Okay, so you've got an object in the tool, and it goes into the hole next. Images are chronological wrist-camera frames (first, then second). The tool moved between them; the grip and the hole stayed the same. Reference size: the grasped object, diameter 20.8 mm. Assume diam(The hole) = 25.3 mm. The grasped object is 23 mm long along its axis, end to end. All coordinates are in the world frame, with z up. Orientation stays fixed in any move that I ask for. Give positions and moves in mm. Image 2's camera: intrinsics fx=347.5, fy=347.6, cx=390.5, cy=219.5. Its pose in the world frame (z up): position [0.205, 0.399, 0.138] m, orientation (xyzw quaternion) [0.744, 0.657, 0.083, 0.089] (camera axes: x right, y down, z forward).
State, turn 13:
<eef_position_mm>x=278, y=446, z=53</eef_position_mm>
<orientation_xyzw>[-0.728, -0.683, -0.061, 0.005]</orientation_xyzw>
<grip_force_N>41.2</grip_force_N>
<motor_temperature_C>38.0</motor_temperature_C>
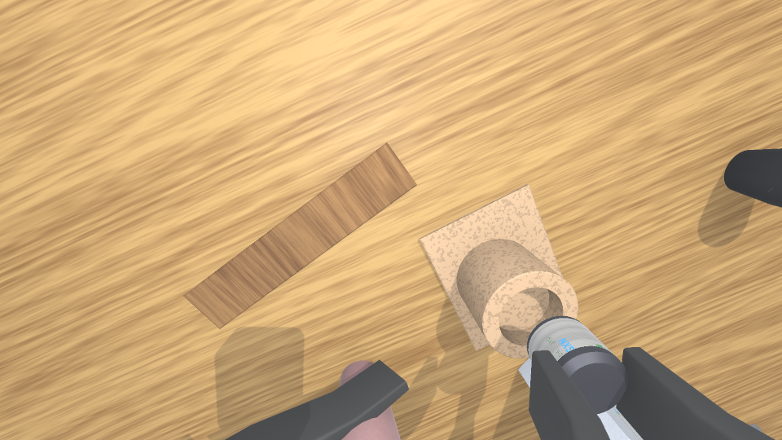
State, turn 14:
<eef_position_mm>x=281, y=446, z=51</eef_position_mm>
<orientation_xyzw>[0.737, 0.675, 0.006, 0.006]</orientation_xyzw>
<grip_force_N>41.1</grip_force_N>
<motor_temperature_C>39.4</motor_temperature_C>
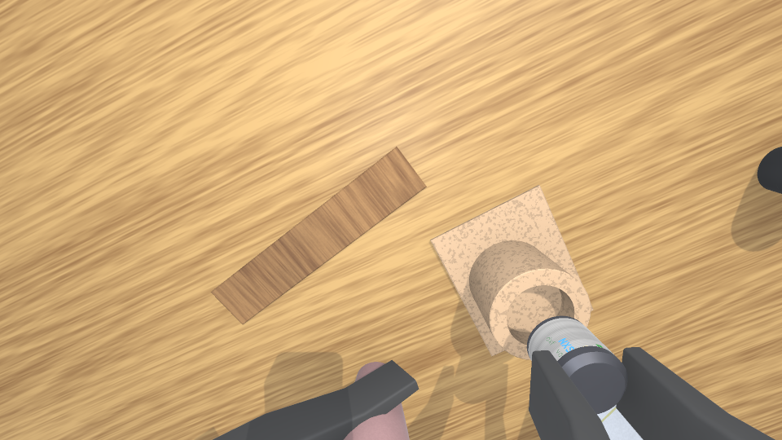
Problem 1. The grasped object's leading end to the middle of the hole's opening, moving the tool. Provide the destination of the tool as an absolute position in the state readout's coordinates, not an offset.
x=279, y=446, z=39
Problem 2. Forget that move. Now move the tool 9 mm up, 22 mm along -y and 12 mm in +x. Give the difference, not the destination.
x=12, y=-22, z=9
